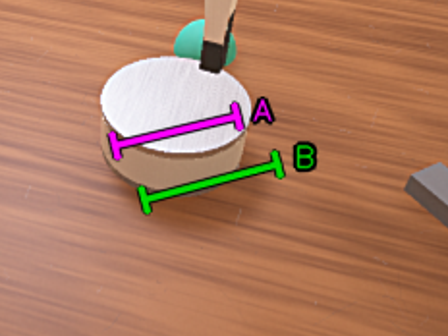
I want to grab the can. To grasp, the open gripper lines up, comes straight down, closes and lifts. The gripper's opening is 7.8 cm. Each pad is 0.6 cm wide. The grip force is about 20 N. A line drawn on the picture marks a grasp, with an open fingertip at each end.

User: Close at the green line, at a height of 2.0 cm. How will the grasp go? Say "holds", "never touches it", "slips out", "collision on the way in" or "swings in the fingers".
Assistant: never touches it
